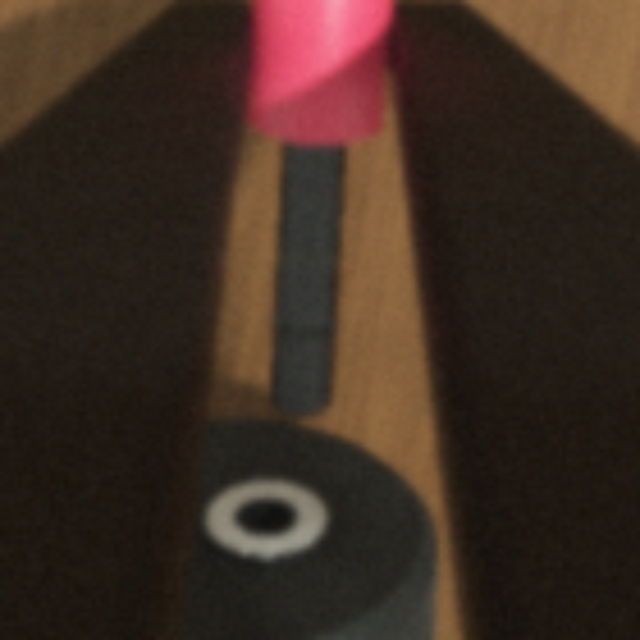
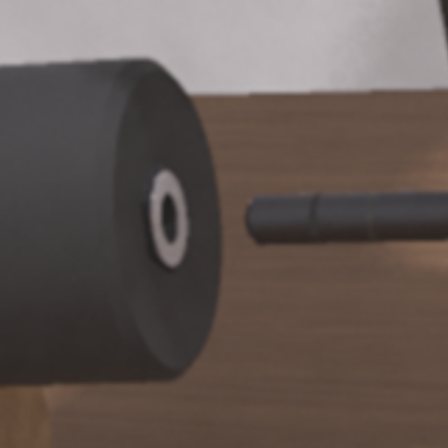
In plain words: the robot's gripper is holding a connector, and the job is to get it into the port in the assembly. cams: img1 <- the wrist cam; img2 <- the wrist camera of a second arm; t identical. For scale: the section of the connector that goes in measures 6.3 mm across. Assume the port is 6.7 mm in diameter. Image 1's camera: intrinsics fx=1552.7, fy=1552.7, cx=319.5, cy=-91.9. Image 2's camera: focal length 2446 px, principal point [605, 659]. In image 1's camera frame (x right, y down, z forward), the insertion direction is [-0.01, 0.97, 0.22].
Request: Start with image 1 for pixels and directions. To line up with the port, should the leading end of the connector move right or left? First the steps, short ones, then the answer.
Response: Tip at [300, 406], port at [266, 517]
Gap along the axis ≈ 12.4 mm
Pushed straight in, it lands at [299, 517]
Its miss has a component of 33.0 px right
Scale that way ≈ 9.92 px/mm
Offset = 33.0 / 9.92 = 3.3 mm
=> Left
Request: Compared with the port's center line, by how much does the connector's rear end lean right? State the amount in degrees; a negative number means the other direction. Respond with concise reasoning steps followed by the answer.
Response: Tip at [300, 406]
30 mm back along its center line: [315, 119]
If it were straight, that would be at [303, 120]
The difference has a component of 12.0 px right
At about 10.55 px/mm, that's 12.0 / 10.55 = 1.1 mm
Its rear end leans asin(1.1 / 30) = 2° that way, so its tip points left
=> +2
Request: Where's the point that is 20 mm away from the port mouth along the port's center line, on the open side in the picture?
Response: [267, 335]
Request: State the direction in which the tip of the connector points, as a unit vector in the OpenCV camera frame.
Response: [-0.05, 0.98, 0.21]
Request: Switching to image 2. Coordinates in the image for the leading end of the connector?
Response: [251, 220]
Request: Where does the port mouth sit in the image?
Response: [169, 218]
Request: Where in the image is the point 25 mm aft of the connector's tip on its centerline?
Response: [437, 215]
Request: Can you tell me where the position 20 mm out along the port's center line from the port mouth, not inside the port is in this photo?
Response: [315, 212]
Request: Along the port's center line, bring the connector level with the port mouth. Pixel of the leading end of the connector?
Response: [160, 224]
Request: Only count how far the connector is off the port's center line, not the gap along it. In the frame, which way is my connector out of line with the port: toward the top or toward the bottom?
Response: bottom
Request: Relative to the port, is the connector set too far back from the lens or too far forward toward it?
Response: Too far forward toward the lens, 3.2 mm.
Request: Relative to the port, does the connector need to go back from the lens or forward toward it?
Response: Back from the lens, 3.2 mm.
